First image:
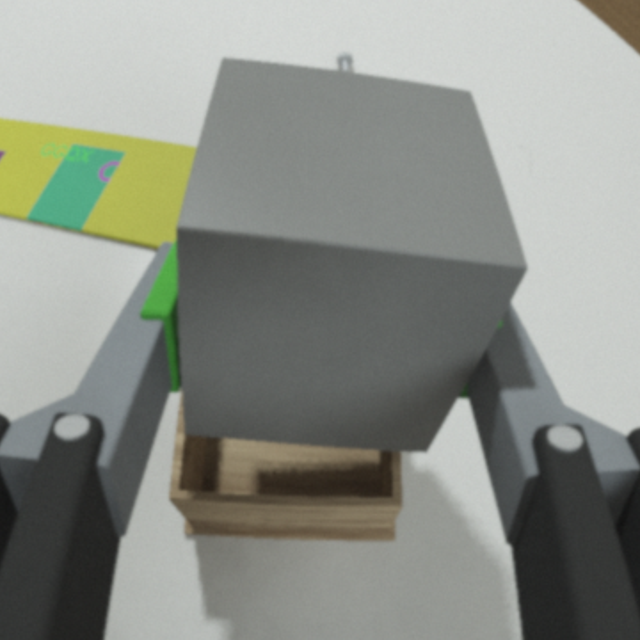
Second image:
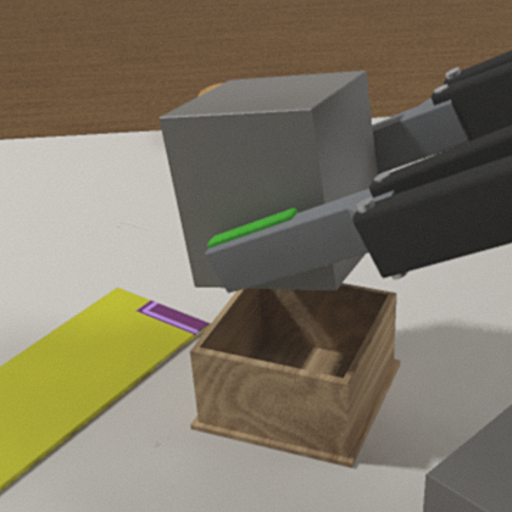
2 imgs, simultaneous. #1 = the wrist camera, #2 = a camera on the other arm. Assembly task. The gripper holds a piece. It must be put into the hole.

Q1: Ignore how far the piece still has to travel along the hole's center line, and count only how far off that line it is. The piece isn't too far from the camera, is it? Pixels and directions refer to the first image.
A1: Yes, it is.
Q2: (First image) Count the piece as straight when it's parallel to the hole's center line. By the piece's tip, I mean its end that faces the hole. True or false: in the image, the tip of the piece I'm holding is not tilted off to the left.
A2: False
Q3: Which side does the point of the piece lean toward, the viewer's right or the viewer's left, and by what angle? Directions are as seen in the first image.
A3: The viewer's left, 8°
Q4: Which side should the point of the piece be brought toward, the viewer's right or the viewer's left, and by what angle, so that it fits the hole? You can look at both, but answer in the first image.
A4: The viewer's right, 8°
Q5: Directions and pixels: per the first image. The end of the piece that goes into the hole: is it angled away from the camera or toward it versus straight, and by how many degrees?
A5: Toward the camera, 10°
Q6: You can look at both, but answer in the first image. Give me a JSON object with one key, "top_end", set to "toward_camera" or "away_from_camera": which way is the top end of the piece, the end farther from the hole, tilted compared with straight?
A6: {"top_end": "away_from_camera"}
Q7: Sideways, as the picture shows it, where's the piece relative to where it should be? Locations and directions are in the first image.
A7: Too far right
